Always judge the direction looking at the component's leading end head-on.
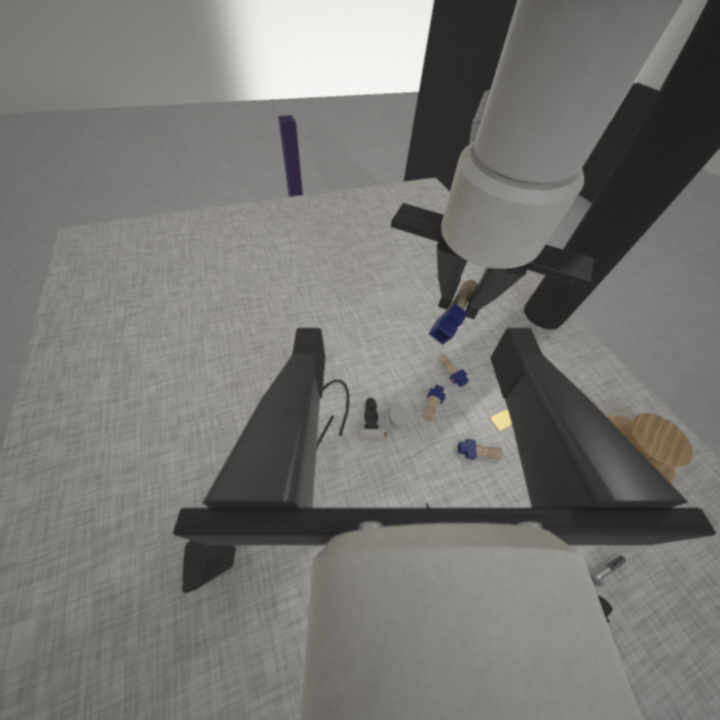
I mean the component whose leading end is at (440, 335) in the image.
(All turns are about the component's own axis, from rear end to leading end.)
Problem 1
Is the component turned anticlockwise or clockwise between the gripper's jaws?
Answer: Clockwise
